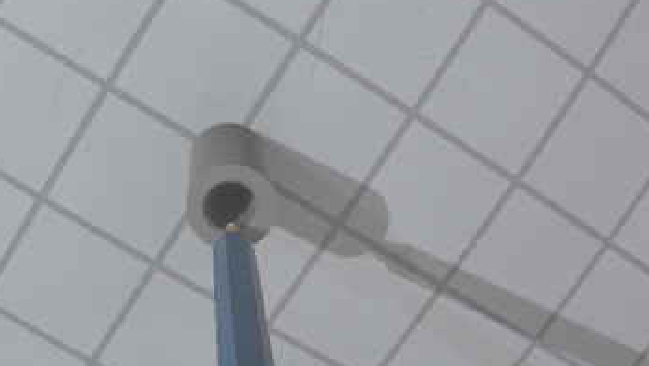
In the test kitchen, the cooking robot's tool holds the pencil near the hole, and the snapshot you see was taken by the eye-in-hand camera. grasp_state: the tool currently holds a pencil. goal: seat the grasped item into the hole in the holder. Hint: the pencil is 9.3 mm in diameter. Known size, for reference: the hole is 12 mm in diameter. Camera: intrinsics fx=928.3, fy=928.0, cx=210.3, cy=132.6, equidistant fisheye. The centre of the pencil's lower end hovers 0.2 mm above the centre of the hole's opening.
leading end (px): (231,224)
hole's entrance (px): (231,208)
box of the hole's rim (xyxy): [206, 183, 256, 231]
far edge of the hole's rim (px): (233,231)
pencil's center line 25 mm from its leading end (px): (235,262)
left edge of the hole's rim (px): (206,209)
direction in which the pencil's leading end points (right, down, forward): [-0.01, -0.22, 0.97]
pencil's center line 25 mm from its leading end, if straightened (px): (233,263)
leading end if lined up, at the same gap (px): (231,208)
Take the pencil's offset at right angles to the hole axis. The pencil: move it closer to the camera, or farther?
Closer
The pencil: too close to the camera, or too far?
Too far
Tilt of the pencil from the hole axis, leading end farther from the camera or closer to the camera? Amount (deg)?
0.8 degrees farther
